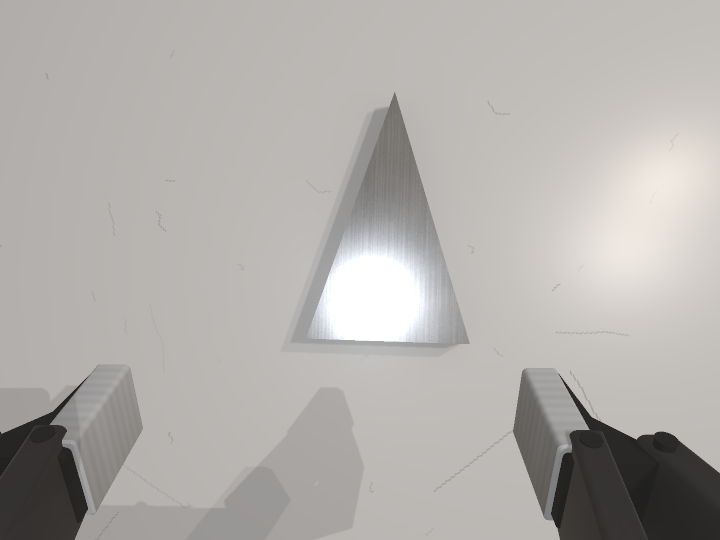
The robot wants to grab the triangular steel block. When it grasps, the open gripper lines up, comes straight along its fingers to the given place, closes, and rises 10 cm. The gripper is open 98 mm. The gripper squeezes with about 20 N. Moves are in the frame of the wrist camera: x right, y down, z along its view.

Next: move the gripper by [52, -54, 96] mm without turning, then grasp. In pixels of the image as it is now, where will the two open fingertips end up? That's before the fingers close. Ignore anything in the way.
[348, 222] and [572, 223]

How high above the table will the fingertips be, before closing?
10 mm

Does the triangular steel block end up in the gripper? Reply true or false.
false

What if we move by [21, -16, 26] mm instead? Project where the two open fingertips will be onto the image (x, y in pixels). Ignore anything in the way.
[240, 324] and [559, 326]
